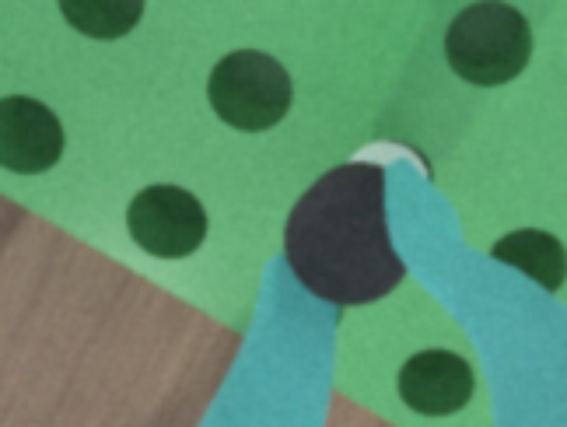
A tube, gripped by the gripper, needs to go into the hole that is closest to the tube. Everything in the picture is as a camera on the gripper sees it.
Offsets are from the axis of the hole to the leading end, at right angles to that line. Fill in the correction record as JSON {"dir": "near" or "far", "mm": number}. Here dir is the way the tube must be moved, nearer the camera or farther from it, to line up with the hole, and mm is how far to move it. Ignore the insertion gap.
{"dir": "far", "mm": 3}
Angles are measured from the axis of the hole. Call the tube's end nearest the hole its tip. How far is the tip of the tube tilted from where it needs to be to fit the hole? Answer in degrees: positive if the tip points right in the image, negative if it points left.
+7°
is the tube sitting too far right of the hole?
no
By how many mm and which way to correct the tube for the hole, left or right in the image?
1 mm right
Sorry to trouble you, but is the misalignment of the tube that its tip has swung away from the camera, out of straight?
Yes
